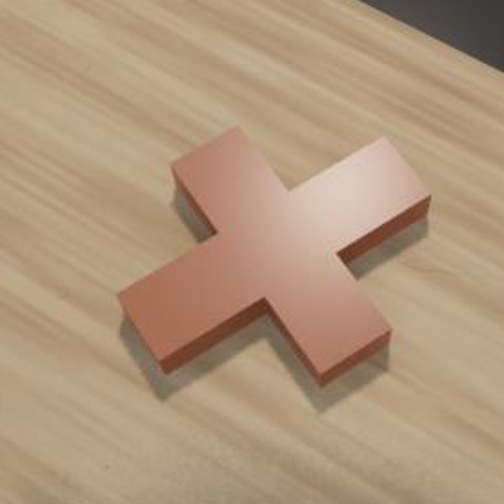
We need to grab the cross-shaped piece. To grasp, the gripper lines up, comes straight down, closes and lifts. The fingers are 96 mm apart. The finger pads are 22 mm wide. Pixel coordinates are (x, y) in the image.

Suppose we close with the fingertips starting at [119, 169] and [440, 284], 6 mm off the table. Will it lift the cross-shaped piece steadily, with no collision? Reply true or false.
true
